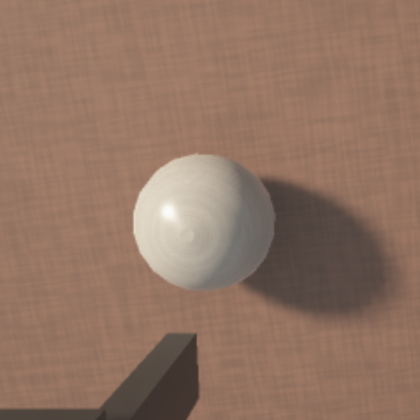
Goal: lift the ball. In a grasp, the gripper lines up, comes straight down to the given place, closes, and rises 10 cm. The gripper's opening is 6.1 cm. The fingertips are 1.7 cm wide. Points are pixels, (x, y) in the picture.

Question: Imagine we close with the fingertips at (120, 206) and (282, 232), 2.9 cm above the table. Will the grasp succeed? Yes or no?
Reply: Yes
